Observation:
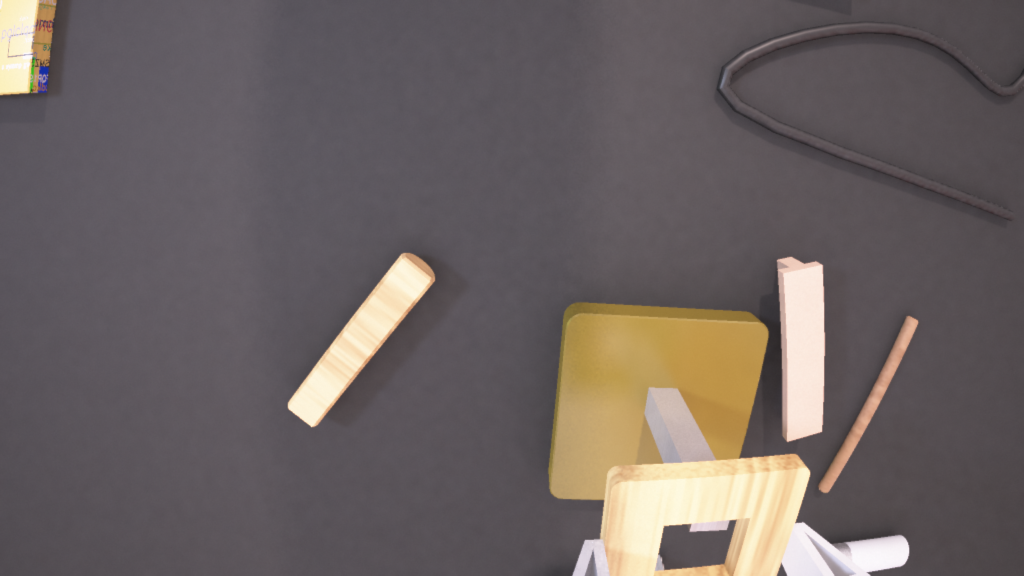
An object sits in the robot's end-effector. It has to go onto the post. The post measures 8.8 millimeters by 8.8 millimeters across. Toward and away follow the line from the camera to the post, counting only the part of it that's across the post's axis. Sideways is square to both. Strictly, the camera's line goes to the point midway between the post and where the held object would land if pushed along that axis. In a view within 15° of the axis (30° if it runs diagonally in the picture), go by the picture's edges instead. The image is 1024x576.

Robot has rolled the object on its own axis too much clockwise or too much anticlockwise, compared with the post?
anticlockwise
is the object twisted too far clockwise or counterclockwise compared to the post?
counterclockwise
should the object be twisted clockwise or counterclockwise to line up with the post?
clockwise
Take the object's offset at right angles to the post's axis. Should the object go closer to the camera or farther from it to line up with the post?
Closer
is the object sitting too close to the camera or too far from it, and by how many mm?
too far from the camera, 2.7 mm
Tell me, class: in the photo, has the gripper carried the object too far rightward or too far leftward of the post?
It has carried it too far leftward.
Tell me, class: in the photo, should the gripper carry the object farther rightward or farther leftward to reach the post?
It should carry it farther rightward.
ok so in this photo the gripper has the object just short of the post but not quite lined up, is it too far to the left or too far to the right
too far to the left
